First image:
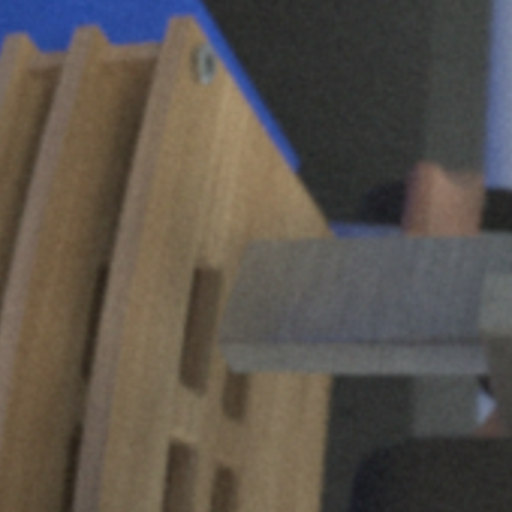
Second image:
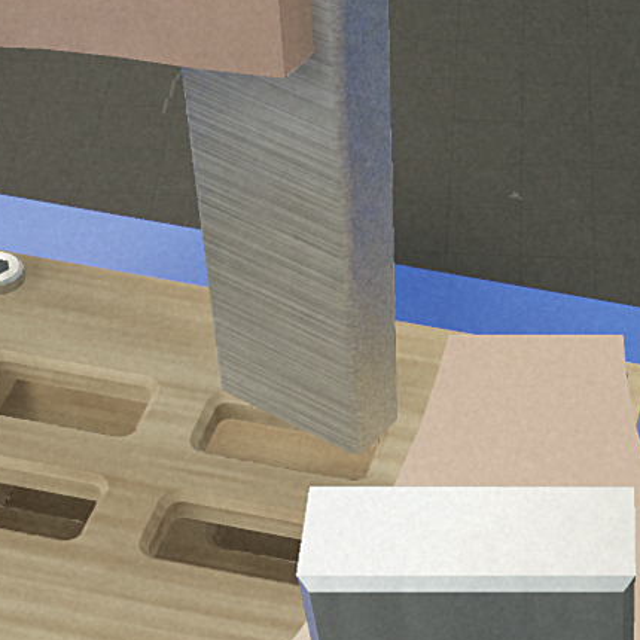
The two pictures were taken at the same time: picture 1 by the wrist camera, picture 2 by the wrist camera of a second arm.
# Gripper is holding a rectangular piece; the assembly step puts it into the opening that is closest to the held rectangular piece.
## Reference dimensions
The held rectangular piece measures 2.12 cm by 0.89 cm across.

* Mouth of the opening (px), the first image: [201, 321]
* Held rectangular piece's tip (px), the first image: [241, 304]
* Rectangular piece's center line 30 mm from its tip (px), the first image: [424, 303]
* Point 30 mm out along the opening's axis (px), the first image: [380, 322]
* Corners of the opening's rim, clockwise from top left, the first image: [200, 247], [221, 269], [203, 394], [180, 378]
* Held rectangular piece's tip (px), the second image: [308, 400]
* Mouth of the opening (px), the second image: [289, 435]
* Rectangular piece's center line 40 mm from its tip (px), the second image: [288, 123]
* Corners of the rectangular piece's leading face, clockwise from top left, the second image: [215, 387], [261, 346], [402, 414], [359, 457]
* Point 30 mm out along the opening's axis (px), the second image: [271, 246]
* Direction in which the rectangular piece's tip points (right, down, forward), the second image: [-0.07, 0.67, 0.74]
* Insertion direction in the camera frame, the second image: [-0.07, 0.66, 0.75]
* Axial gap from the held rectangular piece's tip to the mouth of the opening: 6.7 mm
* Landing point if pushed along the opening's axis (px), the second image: [312, 439]
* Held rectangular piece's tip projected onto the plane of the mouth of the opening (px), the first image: [203, 304]

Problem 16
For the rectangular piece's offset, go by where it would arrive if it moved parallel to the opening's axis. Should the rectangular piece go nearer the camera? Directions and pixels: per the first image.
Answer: Yes

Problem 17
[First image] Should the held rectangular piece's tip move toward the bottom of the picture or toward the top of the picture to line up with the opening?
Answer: Down

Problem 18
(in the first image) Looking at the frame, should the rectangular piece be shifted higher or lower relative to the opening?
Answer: Lower

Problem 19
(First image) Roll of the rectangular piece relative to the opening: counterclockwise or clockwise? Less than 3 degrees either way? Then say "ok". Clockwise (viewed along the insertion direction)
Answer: Clockwise

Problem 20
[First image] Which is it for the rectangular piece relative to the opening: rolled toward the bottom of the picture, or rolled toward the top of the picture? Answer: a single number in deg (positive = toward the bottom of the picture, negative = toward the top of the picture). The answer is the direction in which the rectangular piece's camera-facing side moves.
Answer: -20
